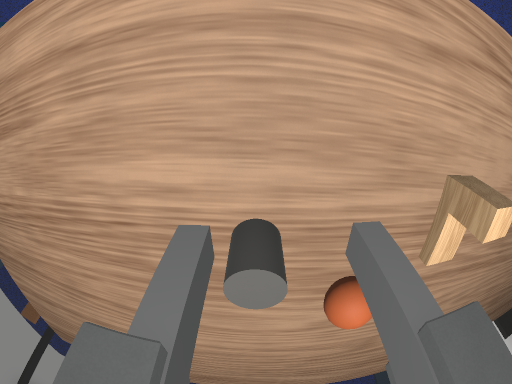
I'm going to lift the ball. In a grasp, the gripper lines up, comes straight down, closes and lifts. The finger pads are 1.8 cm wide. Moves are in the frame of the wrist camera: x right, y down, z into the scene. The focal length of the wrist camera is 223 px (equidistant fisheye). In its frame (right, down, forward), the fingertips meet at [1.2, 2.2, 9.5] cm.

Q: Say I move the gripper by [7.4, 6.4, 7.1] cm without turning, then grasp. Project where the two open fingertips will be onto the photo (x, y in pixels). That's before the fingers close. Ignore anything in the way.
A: [321, 295] and [384, 286]

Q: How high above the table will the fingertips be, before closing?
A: 2.3 cm

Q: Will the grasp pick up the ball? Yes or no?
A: Yes

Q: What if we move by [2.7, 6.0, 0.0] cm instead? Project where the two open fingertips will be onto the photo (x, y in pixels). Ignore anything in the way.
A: [269, 349] and [377, 335]

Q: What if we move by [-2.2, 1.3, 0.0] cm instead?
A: [169, 265] and [302, 267]
